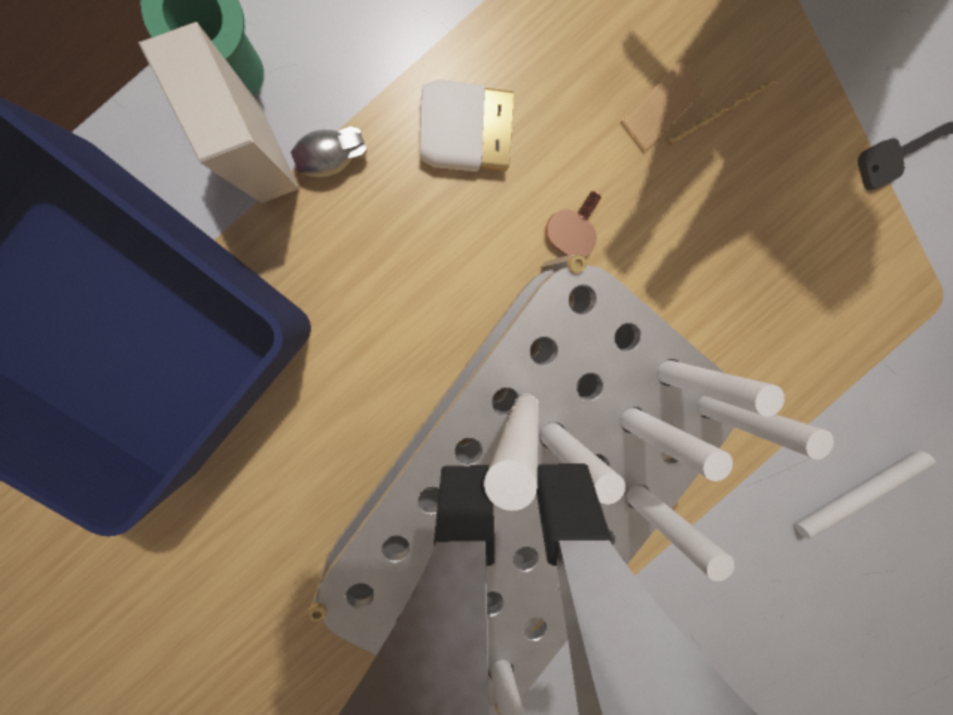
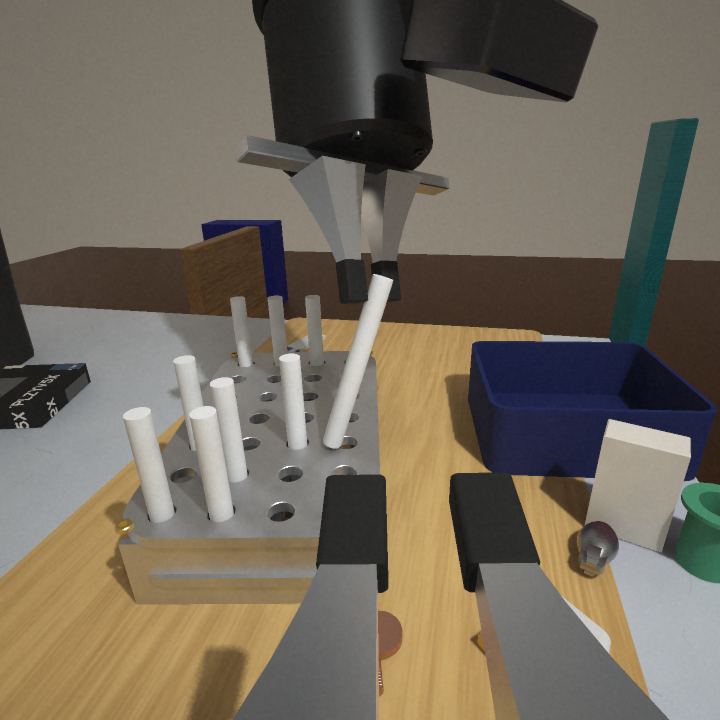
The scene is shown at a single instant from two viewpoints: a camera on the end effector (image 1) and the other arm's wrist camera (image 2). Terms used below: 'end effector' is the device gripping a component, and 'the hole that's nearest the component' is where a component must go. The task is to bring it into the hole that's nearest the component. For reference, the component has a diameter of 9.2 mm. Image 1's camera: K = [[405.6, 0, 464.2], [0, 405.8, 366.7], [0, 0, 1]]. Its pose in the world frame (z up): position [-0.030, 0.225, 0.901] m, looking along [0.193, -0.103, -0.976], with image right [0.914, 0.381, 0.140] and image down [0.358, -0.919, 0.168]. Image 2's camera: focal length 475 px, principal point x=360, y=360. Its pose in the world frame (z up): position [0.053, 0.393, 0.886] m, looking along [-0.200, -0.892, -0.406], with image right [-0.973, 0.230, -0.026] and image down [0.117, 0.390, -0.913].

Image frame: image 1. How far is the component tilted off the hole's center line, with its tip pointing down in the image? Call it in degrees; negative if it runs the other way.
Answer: 5
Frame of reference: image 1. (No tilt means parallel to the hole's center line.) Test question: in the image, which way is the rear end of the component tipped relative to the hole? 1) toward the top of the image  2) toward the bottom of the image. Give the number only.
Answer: 1
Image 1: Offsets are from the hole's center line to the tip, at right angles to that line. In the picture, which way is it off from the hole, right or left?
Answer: right
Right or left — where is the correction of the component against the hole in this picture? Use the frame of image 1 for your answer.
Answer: Left
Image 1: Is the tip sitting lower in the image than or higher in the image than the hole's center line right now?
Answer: lower
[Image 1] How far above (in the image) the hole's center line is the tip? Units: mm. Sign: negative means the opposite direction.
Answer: -1.3
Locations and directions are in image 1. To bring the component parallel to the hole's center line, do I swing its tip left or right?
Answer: left
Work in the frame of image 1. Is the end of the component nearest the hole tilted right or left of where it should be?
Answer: right
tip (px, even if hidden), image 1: x=526, y=405
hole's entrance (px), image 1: x=506, y=401
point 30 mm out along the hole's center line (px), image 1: x=529, y=426
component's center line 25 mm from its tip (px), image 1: x=523, y=419
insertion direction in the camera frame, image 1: [-0.14, -0.17, 0.98]
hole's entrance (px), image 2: x=346, y=442
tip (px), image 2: x=331, y=444
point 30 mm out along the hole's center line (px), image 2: x=344, y=386
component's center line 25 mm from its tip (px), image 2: x=346, y=396
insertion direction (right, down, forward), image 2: [0.03, 0.91, 0.41]
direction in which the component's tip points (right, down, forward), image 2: [-0.28, 0.92, 0.28]
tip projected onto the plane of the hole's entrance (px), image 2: x=331, y=446
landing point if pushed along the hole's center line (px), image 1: x=525, y=404
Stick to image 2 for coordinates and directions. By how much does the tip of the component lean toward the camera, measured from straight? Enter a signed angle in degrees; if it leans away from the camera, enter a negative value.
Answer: 6°
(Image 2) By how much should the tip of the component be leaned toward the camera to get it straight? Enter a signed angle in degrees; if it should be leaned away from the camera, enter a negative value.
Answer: -6°
